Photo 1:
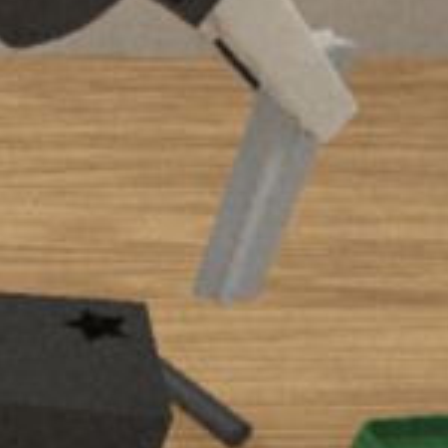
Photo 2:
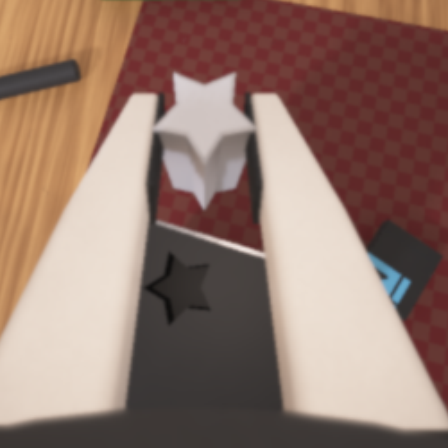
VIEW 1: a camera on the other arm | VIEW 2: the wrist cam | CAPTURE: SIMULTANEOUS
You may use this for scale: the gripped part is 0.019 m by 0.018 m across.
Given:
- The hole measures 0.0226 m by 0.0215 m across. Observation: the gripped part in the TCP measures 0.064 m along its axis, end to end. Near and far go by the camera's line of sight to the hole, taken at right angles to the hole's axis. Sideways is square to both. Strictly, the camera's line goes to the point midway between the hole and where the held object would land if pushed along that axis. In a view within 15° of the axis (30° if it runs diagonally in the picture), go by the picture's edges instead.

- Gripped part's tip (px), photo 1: (221, 292)
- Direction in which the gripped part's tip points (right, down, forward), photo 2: [0.01, 0.30, 0.95]
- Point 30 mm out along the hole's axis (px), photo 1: (122, 226)
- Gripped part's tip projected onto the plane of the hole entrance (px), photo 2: (206, 186)
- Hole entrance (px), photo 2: (180, 287)
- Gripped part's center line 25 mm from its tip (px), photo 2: (204, 160)
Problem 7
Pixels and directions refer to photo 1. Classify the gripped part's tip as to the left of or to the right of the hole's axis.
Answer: Right
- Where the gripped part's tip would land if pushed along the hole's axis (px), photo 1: (208, 331)
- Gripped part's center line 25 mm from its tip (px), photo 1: (253, 205)
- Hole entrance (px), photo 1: (97, 325)
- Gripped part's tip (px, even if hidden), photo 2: (204, 178)
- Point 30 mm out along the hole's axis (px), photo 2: (169, 288)
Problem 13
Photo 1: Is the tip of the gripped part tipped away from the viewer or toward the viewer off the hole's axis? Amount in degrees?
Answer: 2.8° away
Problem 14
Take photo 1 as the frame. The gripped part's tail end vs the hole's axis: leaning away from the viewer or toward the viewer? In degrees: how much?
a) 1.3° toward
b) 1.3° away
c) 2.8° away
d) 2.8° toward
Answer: d
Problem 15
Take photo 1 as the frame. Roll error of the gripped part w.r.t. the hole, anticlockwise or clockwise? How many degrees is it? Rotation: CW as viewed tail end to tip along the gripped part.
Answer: 16.9° anticlockwise
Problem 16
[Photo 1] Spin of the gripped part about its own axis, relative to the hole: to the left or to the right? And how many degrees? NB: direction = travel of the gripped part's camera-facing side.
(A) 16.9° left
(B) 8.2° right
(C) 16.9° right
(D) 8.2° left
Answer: C
